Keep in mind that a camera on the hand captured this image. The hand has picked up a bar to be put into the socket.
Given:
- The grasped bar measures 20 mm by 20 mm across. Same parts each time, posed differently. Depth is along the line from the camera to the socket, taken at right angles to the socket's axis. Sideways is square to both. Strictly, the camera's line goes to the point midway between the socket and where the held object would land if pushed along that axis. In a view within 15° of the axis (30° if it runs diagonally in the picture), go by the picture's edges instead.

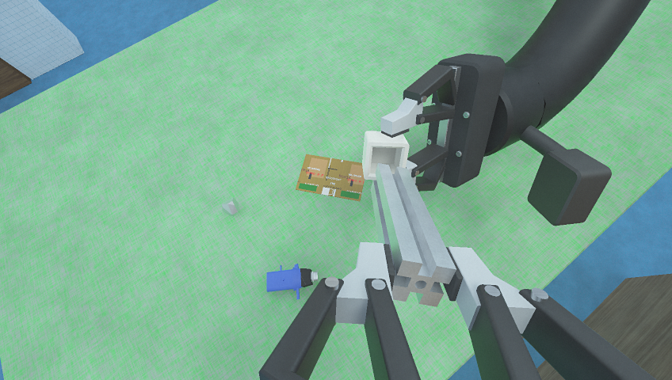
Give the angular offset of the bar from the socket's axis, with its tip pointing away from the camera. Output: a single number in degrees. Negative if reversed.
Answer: 3

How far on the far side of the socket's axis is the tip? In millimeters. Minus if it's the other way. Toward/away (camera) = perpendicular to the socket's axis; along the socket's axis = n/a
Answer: 6.0

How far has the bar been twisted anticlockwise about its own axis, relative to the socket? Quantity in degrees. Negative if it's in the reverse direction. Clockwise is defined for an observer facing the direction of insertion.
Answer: -9
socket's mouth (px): (385, 162)
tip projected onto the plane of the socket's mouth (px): (385, 170)
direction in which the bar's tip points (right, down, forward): [0.04, -0.46, 0.89]

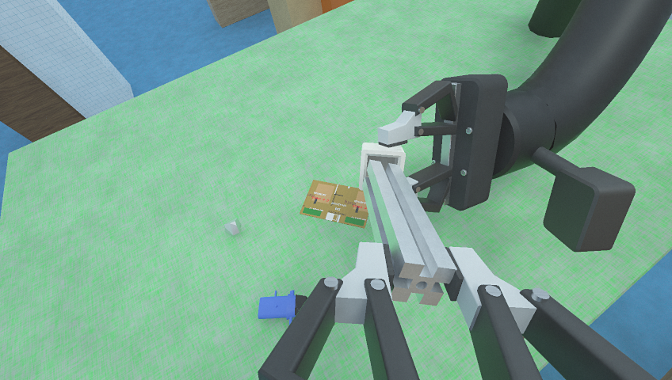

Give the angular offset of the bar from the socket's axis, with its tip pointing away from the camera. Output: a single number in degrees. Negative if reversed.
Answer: -9

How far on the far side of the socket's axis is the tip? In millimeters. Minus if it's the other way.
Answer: 1.7

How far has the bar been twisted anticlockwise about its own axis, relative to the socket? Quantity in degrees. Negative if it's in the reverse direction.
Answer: -10
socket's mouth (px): (381, 171)
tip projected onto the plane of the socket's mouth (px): (380, 174)
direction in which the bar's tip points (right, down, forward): [-0.03, -0.49, 0.87]

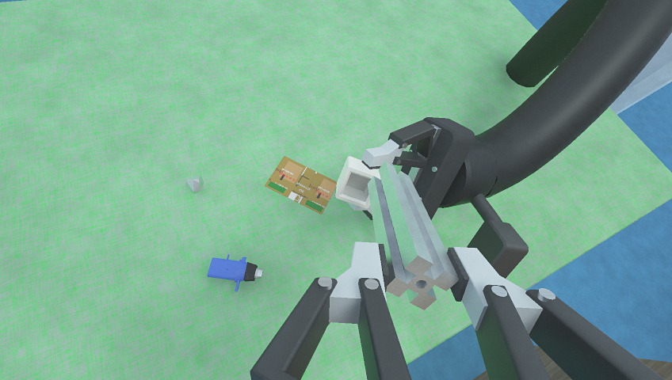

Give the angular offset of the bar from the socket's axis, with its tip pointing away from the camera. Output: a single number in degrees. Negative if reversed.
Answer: 1

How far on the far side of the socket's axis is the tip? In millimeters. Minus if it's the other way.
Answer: -14.9

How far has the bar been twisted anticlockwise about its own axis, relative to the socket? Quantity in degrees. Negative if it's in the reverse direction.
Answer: -12
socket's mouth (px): (358, 188)
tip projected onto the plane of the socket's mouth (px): (384, 166)
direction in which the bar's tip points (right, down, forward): [0.04, -0.45, 0.89]

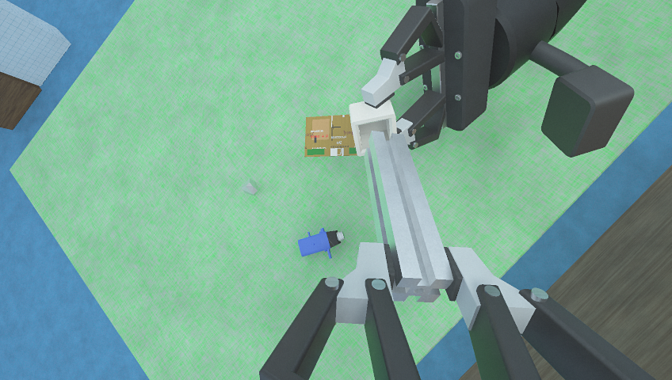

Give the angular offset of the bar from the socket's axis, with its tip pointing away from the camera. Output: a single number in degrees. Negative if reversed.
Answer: 0

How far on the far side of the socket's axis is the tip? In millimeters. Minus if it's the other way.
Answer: -3.9

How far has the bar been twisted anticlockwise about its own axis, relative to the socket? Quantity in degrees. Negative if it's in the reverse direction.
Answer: -21
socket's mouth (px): (375, 136)
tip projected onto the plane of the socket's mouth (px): (379, 130)
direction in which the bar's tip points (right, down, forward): [-0.03, -0.71, 0.70]

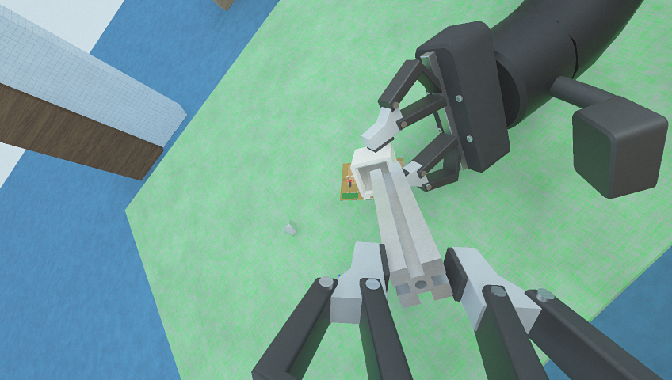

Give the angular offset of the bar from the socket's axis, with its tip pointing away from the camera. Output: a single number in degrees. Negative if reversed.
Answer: 9

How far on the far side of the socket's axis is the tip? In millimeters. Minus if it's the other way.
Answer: -3.8

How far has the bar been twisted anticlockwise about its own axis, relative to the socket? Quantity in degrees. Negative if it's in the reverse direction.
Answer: 3
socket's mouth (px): (375, 178)
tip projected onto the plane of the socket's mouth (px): (388, 174)
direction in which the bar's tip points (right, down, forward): [0.04, -0.46, 0.89]

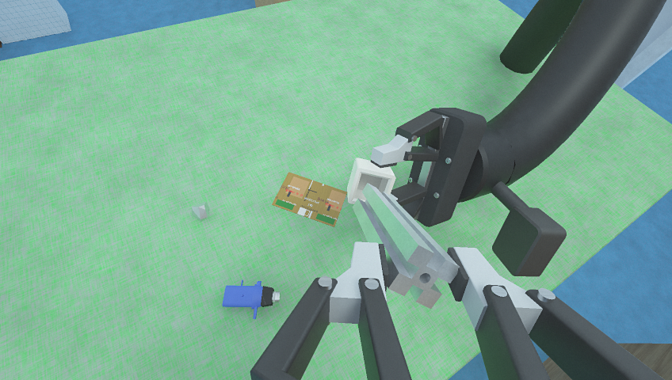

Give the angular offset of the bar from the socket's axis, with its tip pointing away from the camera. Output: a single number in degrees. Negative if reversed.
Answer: 7

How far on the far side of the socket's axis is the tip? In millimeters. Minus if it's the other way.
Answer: 2.7

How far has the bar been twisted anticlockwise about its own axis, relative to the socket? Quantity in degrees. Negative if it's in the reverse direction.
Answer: -17
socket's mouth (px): (371, 189)
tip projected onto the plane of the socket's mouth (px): (370, 193)
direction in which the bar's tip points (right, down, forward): [-0.08, -0.26, 0.96]
